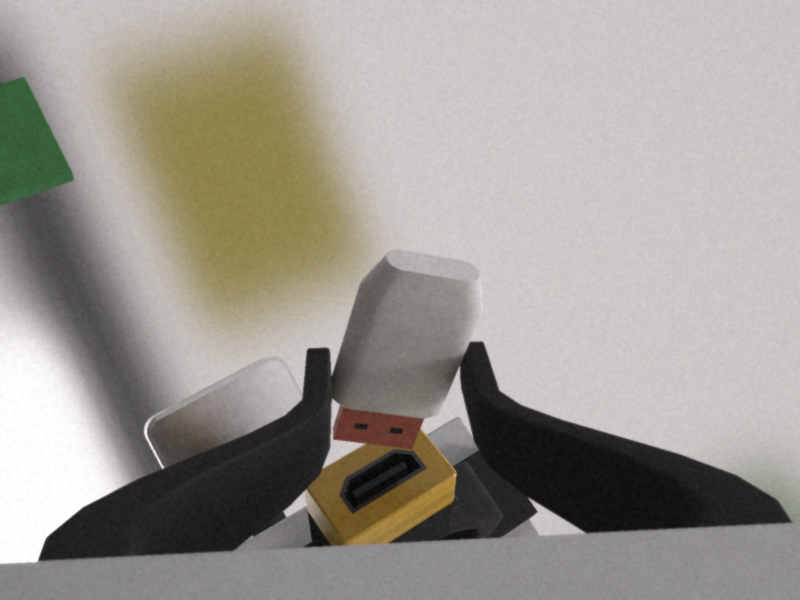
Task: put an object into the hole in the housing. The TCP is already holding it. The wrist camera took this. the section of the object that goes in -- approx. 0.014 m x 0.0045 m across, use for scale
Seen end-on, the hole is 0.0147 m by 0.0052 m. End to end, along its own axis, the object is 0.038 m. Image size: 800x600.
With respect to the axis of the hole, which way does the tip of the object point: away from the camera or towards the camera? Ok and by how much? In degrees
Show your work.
Tip at [371, 435]
30 mm back along its center line: [419, 303]
If it were straight, that would be at [368, 327]
The difference has a component of 28.7 px away from the camera
At about 5.08 px/mm, that's 28.7 / 5.08 = 5.6 mm
Its back end leans asin(5.6 / 30) = 11° that way, so its tip points towards the camera
Final answer: towards, 11 degrees
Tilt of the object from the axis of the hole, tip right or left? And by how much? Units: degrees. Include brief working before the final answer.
Tip at [371, 435]
30 mm back along its center line: [419, 303]
If it were straight, that would be at [368, 327]
The difference has a component of 52.2 px right
At about 6.62 px/mm, that's 52.2 / 6.62 = 7.9 mm
Its back end leans asin(7.9 / 30) = 15° that way, so its tip points left
Final answer: left, 15 degrees
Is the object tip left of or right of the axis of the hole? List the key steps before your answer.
Tip at [371, 435], hole at [380, 476]
Gap along the axis ≈ 10.9 mm
Pushed straight in, it lands at [372, 467]
Its miss has a component of 7.2 px left
Scale that way ≈ 5.47 px/mm
Offset = 7.2 / 5.47 = 1.3 mm
Final answer: left
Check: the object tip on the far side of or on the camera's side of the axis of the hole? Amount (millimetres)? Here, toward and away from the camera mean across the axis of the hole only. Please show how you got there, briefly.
Tip at [371, 435], hole at [380, 476]
Gap along the axis ≈ 10.9 mm
Pushed straight in, it lands at [372, 467]
Its miss has a component of 9.3 px away from the camera
Scale that way ≈ 4.84 px/mm
Offset = 9.3 / 4.84 = 1.9 mm
Final answer: far side, 1.9 mm
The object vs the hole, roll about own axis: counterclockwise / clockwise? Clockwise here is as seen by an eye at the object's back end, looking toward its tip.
clockwise
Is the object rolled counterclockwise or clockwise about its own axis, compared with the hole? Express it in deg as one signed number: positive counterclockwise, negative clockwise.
-31
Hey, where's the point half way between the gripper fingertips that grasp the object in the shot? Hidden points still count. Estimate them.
[395, 363]
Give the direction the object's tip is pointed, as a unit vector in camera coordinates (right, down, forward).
[-0.26, 0.77, 0.58]
